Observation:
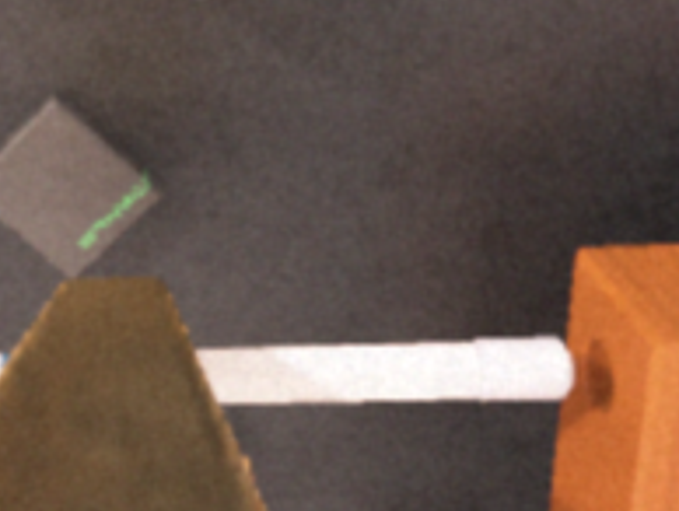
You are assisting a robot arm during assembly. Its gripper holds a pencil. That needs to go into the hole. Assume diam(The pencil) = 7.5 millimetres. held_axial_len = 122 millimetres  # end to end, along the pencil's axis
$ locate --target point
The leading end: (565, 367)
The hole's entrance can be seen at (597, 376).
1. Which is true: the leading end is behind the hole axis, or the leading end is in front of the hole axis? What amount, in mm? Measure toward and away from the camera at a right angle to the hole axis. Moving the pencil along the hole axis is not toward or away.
in front, 3 mm

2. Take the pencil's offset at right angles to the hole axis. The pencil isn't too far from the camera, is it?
No, it isn't.

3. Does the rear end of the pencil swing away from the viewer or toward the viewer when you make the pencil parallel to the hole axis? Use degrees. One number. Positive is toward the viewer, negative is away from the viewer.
0
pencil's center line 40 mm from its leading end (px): (255, 374)
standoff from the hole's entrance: 5 mm
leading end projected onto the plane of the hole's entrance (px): (605, 366)
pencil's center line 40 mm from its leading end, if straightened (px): (255, 380)
